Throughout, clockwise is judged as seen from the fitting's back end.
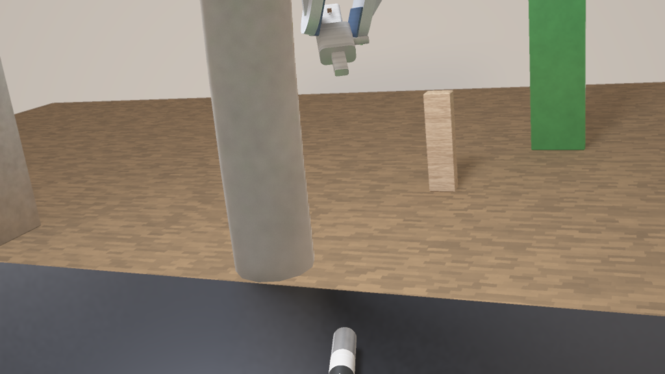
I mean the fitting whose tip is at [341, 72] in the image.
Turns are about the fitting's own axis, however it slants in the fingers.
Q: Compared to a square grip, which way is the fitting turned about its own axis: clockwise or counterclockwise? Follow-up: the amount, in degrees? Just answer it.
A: Clockwise, 19°
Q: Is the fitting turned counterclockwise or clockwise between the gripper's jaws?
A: Clockwise
